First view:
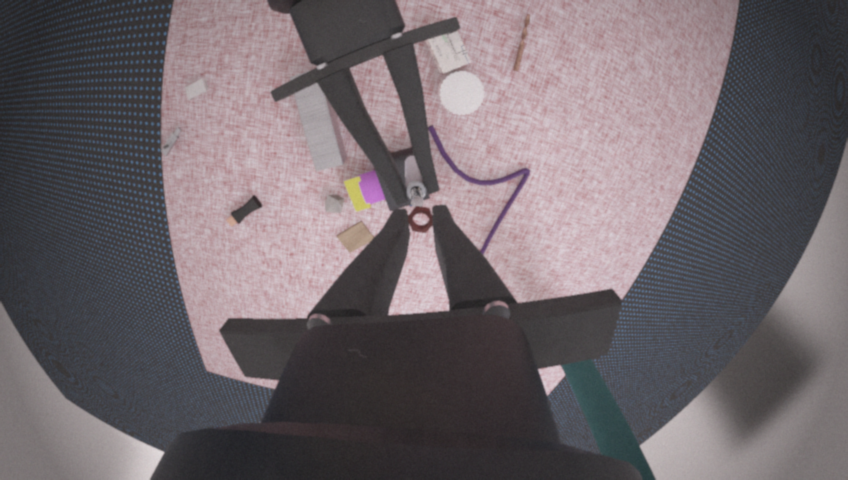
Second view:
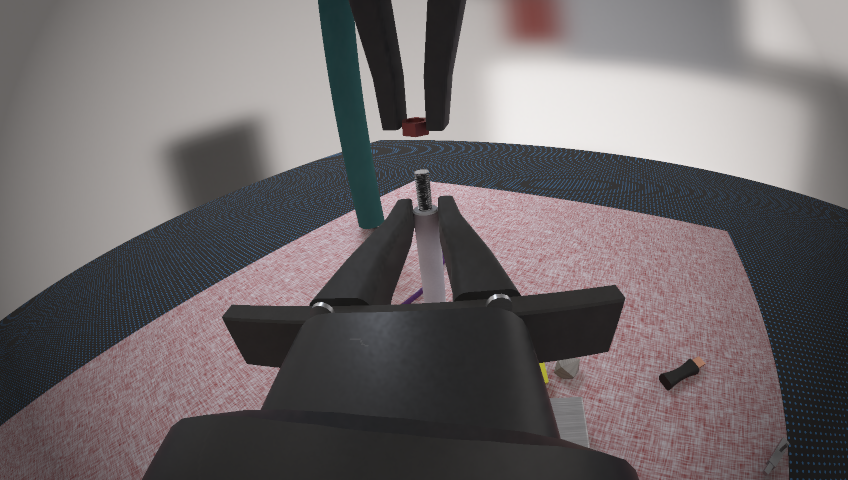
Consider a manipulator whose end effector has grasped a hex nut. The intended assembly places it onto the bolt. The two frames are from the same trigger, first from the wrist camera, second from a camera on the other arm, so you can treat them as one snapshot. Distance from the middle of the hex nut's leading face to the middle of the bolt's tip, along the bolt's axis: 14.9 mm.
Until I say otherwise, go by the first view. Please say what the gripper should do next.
Tilt the hex nut's rear end 4° right and 5° away from the camera, pivoting on its leading end. Shift the hex nut 1 mm left and 1 mm toward the camera. Then guide it straight on.
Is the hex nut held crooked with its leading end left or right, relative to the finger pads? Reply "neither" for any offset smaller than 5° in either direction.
neither
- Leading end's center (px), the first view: (421, 217)
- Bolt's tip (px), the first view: (417, 202)
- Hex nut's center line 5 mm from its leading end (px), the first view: (420, 221)
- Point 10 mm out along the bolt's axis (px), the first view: (418, 211)
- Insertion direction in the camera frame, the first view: [-0.06, -0.46, 0.88]
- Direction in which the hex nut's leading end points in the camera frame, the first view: [0.02, -0.39, 0.92]
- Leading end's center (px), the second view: (416, 133)
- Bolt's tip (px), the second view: (421, 171)
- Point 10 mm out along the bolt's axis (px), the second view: (418, 146)
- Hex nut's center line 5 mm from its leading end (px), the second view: (415, 120)
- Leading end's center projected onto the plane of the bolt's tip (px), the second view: (420, 170)
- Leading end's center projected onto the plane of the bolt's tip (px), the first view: (419, 203)
